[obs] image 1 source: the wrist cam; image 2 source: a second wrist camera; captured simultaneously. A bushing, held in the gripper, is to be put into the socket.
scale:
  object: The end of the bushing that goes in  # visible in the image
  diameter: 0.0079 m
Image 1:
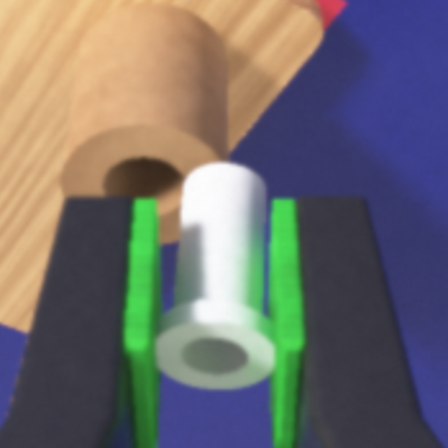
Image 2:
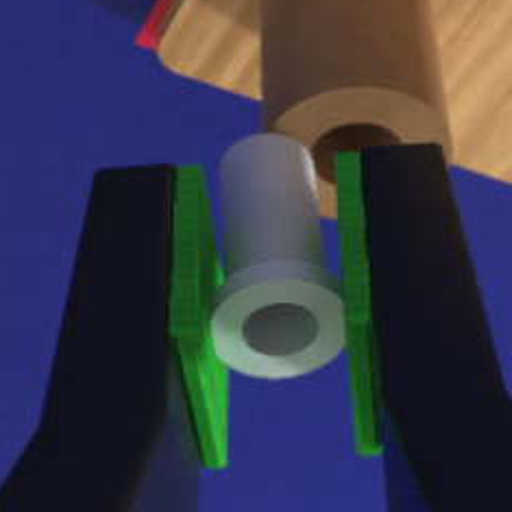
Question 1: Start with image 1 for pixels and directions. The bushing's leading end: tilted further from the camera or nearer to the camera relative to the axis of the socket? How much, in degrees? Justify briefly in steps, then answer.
Leading end at (225, 191)
10 mm back along its center line: (219, 276)
If it were straight, that would be at (226, 269)
The difference has a component of 7.2 px further from the camera
At about 7.43 px/mm, that's 7.2 / 7.43 = 1.0 mm
Its tail end leans asin(1.0 / 10) = 6° that way, so its leading end points nearer to the camera
Answer: Nearer, 6°
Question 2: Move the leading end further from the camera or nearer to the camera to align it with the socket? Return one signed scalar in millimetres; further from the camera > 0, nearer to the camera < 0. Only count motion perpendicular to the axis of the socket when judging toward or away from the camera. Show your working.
Image 1: leading end at (225, 191), socket at (144, 187)
Image 2: leading end at (266, 169), socket at (357, 156)
Let g be the gap along the axis, d the offset away from image 1's camera, and s the offset to the right in image 1
s ≈ 7.8 mm
In image 1 it looks -0.1 mm out along the axis: 0.7 g + 0.71 d - 0.03 s = -0.1
In image 2 it looks 0.5 mm out along the axis: 0.72 g - 0.69 d - 0.02 s = 0.5
Solving: g = 0.6 mm, d = -0.4 mm
Answer: 0.4
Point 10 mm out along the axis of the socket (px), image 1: (139, 265)
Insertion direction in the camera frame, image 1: [0.00, -0.63, 0.77]
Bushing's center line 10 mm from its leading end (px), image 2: (273, 252)
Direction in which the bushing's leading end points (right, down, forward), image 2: [-0.12, -0.61, 0.78]
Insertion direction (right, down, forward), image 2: [-0.06, -0.69, 0.72]
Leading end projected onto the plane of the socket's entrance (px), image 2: (266, 164)
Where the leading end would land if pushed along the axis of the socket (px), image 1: (225, 186)
